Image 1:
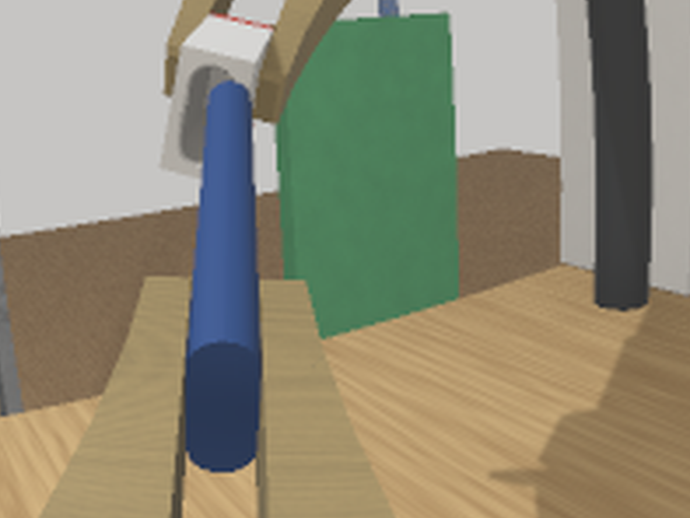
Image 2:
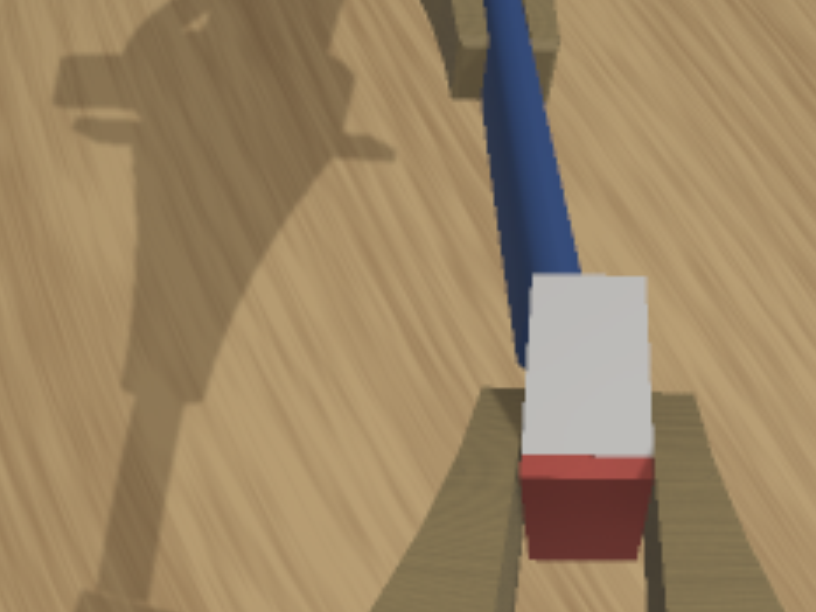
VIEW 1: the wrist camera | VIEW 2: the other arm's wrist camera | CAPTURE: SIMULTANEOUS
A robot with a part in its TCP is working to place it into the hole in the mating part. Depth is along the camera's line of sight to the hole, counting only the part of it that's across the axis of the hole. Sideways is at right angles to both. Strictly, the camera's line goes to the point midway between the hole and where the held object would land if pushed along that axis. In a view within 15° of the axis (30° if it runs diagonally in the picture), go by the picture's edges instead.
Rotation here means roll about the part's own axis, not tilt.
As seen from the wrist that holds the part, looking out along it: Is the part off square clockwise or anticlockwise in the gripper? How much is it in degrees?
0°
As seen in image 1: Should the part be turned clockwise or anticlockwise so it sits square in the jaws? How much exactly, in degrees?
0°
